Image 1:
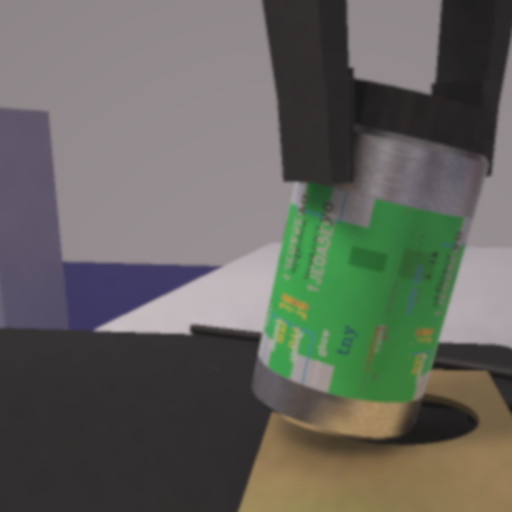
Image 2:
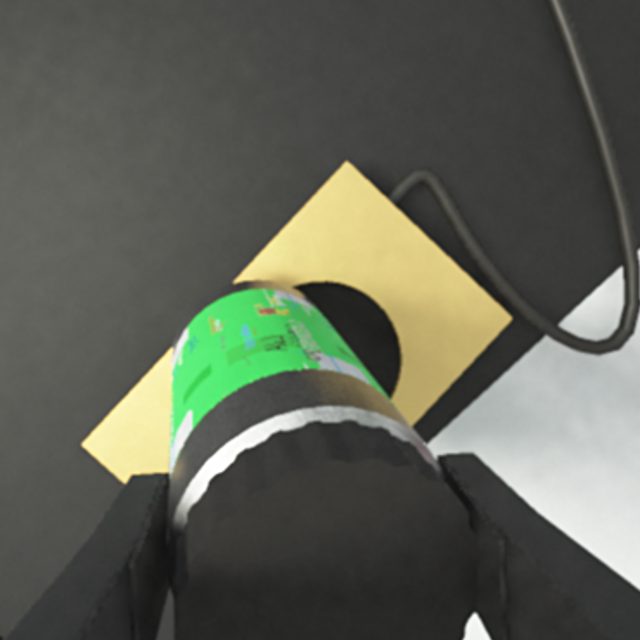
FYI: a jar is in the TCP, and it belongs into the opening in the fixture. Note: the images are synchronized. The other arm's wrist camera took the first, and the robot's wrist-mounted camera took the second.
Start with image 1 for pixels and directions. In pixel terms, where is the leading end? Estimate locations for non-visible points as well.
[332, 407]
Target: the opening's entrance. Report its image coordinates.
[394, 415]
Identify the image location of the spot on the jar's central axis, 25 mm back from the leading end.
[349, 339]
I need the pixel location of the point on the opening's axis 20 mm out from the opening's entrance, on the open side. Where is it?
[396, 362]
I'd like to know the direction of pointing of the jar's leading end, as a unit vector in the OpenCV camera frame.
[-0.22, 0.93, 0.31]
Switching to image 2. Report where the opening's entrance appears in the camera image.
[322, 360]
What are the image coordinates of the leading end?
[252, 354]
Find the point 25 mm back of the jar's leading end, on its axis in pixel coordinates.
[263, 386]
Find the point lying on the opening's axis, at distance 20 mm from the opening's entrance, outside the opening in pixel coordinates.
[329, 377]
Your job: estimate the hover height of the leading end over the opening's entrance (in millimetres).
7
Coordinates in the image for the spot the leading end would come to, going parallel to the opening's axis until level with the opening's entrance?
[252, 349]
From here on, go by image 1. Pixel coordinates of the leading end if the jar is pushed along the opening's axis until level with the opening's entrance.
[332, 427]
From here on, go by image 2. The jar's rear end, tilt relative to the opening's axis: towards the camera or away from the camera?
Away
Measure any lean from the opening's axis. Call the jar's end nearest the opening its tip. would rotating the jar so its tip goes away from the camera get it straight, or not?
yes
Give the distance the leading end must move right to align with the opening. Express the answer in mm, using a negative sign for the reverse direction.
+26
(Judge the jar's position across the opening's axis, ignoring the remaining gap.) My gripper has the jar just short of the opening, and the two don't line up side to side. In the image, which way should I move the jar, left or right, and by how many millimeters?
Right, 26 mm
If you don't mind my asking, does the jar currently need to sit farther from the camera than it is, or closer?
farther
